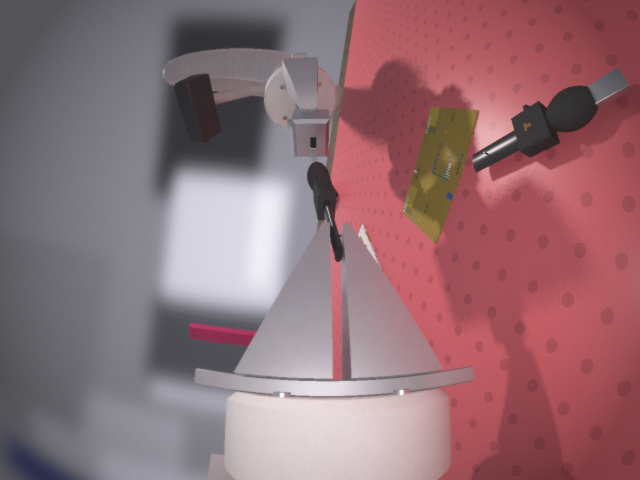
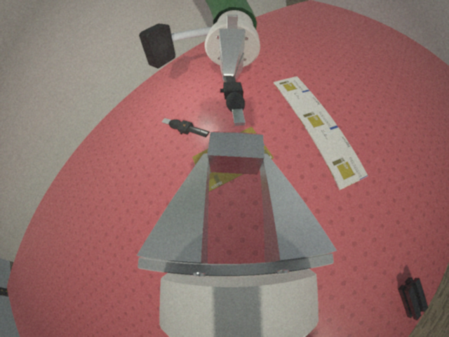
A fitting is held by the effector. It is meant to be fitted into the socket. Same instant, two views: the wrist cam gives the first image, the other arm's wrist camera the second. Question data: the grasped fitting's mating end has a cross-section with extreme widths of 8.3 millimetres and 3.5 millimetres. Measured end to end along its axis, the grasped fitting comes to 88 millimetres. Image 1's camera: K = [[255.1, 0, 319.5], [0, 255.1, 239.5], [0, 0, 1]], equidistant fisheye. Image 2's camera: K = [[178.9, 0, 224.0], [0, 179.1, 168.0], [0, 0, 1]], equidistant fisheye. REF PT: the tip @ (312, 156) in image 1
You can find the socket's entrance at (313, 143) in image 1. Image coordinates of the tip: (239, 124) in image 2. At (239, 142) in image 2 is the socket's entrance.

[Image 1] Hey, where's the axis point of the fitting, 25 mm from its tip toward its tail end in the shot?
(317, 175)
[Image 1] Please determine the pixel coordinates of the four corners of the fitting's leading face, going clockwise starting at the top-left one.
(309, 151), (314, 150), (314, 160), (310, 161)
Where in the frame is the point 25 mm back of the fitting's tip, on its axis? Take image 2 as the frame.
(235, 104)
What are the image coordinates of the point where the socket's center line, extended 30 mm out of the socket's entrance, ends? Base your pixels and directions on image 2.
(239, 110)
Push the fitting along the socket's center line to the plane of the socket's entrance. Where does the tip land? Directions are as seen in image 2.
(239, 142)
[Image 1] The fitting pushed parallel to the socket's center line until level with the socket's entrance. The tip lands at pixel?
(313, 143)
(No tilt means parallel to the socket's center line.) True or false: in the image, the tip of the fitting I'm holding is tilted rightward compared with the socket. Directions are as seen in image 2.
True
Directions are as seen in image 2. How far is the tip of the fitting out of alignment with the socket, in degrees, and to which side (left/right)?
8 degrees, right
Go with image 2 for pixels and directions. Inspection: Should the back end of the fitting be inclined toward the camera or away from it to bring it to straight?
The back end should be inclined 9° toward the camera.
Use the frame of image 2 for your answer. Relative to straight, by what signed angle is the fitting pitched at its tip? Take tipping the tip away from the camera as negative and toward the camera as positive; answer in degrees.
+9°
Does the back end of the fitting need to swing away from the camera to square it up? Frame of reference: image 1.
Yes
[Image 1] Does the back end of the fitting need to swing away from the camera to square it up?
Yes
